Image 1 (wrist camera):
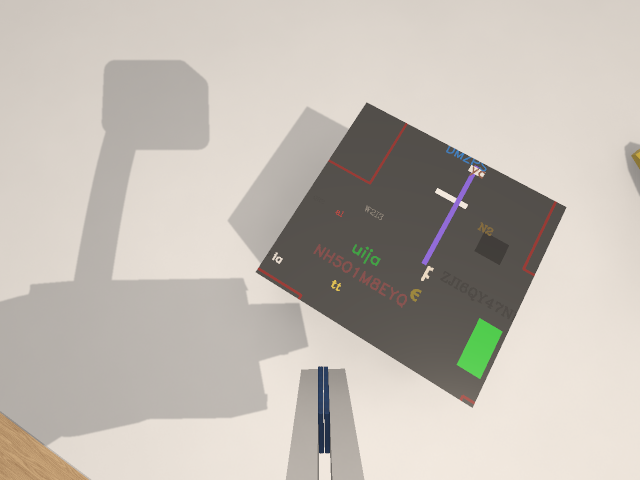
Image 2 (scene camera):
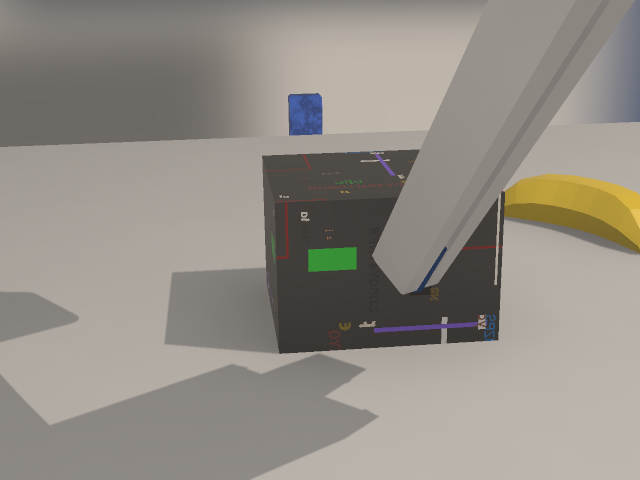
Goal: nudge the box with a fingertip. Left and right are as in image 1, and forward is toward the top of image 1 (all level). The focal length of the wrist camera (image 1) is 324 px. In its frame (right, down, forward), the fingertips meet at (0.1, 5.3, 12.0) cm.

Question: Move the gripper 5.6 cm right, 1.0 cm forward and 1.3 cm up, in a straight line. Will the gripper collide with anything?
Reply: Yes.

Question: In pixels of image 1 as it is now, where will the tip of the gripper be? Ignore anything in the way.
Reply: (489, 362)

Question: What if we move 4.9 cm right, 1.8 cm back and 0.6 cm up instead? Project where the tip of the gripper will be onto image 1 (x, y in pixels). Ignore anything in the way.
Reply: (467, 446)

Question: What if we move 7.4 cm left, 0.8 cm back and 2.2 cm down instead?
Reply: (152, 392)

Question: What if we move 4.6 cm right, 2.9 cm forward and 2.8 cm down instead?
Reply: (421, 305)

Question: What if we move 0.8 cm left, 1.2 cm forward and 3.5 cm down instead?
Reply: (306, 343)

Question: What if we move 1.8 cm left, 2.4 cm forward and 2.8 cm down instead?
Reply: (283, 316)
